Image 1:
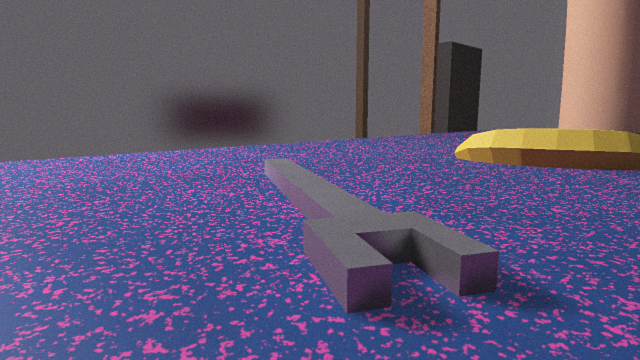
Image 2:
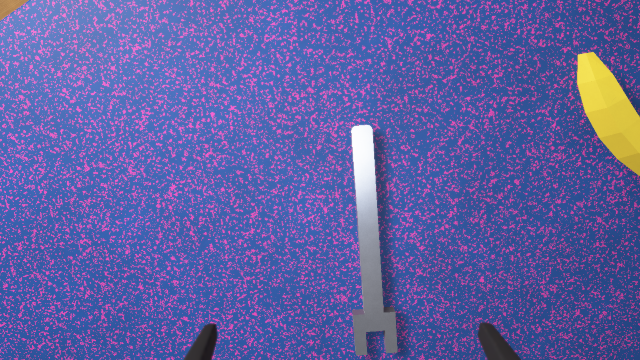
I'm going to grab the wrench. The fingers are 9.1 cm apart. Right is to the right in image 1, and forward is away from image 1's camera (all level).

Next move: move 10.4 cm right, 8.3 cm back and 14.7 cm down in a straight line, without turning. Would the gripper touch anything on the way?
No
